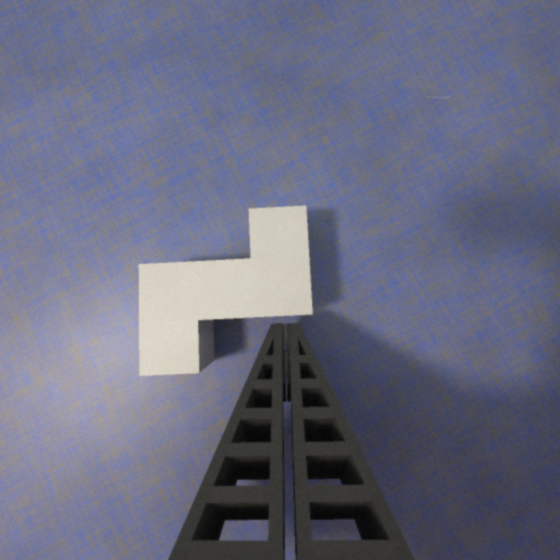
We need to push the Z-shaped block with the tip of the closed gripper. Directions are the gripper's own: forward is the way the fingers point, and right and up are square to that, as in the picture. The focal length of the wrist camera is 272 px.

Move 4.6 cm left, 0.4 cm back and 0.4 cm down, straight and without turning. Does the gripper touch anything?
Yes

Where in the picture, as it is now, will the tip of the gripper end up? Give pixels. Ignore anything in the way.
[179, 348]

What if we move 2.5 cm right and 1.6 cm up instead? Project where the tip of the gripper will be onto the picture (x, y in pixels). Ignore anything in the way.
[349, 307]

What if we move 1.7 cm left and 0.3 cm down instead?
[248, 338]
